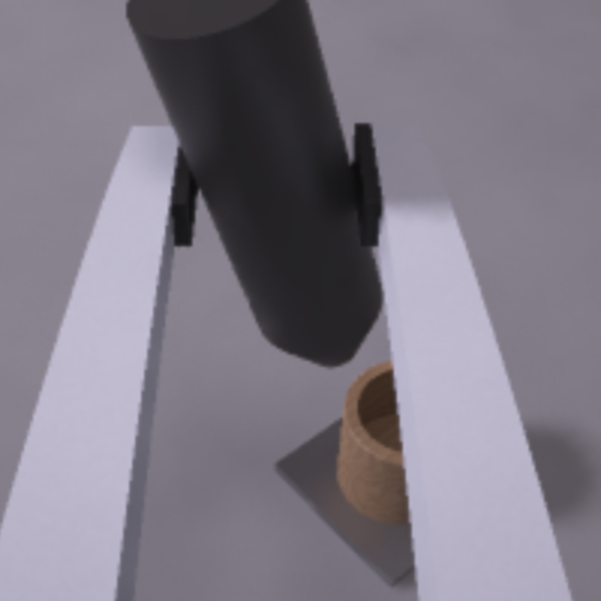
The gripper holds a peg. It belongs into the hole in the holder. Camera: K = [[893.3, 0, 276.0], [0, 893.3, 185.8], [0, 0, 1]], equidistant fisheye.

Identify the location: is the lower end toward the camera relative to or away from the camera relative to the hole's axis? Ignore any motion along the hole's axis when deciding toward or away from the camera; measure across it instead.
toward

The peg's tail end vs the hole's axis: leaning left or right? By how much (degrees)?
left, 13.0 degrees

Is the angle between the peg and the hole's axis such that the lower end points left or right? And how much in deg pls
right, 13.0 degrees

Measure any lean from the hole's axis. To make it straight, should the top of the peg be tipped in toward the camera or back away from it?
It should be tipped 5.8 degrees back away from the camera.

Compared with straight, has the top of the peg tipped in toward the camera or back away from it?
It has tipped 5.8 degrees in toward the camera.
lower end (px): (333, 346)
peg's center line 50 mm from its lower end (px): (258, 123)
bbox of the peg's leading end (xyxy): [309, 326, 358, 367]
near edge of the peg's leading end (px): (330, 367)
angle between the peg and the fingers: 83.2 degrees
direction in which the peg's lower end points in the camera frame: [0.24, 0.70, 0.68]
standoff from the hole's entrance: 34.2 mm
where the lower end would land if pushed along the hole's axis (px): (325, 454)
